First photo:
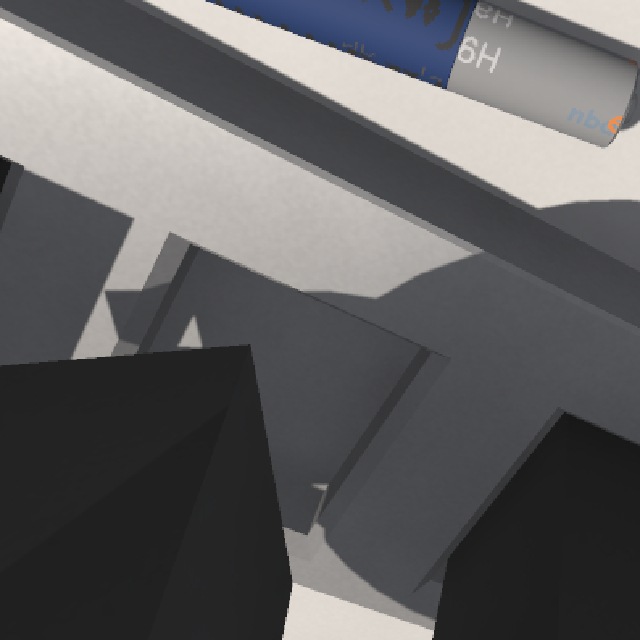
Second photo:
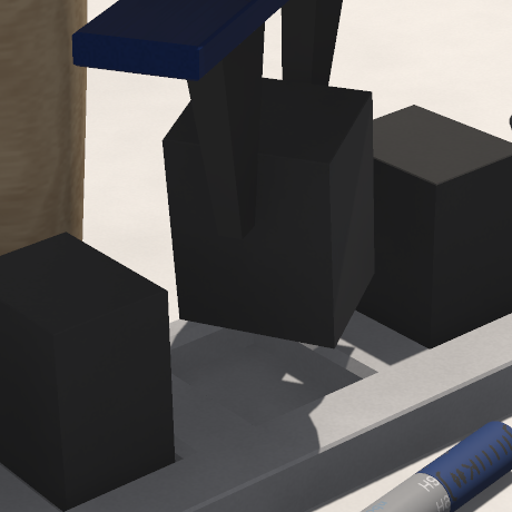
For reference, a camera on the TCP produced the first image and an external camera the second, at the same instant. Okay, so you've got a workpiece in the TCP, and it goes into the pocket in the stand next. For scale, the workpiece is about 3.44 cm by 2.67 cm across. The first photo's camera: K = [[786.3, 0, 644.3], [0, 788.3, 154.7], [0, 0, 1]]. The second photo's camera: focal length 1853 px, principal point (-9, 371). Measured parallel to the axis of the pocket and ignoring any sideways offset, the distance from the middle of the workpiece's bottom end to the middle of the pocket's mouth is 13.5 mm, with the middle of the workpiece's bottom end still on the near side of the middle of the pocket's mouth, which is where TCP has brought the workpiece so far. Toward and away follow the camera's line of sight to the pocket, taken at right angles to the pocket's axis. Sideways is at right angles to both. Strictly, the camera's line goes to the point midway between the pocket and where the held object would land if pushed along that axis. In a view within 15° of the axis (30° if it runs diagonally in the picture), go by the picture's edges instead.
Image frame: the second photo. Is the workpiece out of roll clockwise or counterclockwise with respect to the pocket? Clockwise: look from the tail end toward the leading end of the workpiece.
Counterclockwise
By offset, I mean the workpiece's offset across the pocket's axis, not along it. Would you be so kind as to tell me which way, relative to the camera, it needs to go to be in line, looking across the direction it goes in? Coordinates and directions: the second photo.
Toward the camera
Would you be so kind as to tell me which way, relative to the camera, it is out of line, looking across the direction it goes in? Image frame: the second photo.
Away from the camera
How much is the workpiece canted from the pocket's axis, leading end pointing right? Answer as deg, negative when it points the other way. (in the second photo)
2
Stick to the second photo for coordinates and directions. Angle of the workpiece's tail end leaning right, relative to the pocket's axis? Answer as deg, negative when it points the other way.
-2
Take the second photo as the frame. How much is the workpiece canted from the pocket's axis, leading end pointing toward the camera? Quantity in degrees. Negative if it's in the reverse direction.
-10
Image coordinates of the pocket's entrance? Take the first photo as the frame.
(248, 417)
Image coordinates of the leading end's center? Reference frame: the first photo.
(135, 488)
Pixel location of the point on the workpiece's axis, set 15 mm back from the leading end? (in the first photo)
(76, 624)
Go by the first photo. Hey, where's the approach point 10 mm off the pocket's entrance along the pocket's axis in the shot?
(212, 483)
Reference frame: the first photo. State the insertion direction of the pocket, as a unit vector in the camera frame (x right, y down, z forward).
[-0.05, -0.44, 0.90]
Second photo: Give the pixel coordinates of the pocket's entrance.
(254, 361)
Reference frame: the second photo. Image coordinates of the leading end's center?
(277, 296)
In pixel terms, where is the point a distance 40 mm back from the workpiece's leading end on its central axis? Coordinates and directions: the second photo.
(268, 140)
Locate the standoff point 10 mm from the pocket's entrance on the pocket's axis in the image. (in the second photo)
(254, 320)
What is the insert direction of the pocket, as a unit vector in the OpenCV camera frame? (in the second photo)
[0.09, 0.86, 0.50]
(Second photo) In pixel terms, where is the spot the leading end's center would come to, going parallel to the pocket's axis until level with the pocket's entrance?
(277, 351)
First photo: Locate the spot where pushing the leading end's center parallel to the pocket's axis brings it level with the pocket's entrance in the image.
(195, 396)
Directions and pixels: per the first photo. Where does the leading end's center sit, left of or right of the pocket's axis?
Left
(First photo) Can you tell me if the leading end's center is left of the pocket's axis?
Yes
